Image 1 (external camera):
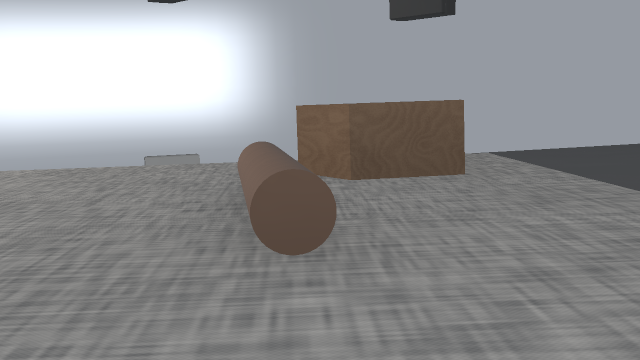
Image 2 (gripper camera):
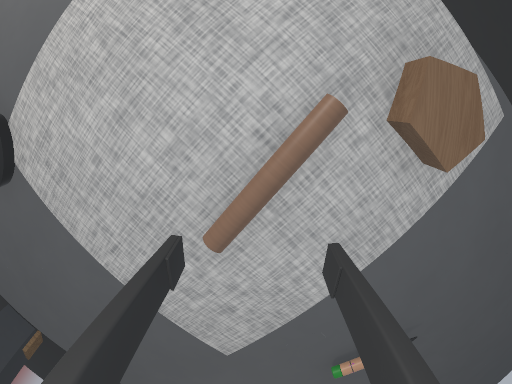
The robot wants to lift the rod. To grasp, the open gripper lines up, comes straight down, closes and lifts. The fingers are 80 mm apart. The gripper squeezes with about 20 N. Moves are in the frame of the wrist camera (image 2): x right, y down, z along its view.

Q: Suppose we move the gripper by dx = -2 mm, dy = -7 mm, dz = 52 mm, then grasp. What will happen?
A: It's held firmly, and lifts cleanly.

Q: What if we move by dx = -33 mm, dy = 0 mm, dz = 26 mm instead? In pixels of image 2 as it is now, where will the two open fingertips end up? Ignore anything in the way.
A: (150, 239) and (264, 248)

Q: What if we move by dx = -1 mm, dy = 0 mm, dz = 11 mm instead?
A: (187, 247) and (318, 253)

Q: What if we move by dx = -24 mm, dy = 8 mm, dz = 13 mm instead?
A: (155, 256) and (281, 266)

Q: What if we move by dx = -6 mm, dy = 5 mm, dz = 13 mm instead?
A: (181, 253) and (309, 260)

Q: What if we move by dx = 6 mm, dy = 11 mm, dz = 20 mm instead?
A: (202, 260) and (324, 265)

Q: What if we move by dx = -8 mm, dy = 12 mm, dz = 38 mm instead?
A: (188, 254) and (299, 260)

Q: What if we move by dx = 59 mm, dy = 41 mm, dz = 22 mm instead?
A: (283, 301) and (387, 296)

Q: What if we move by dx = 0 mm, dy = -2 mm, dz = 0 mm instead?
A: (183, 248) and (325, 255)
